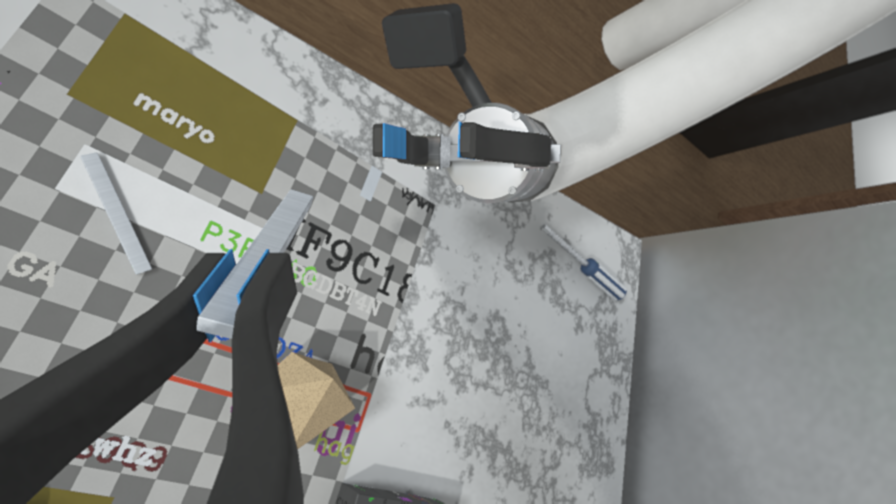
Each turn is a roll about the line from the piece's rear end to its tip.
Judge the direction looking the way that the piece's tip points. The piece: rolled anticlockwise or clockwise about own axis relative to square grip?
clockwise
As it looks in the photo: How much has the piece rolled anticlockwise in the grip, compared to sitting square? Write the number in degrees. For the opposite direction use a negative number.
-19
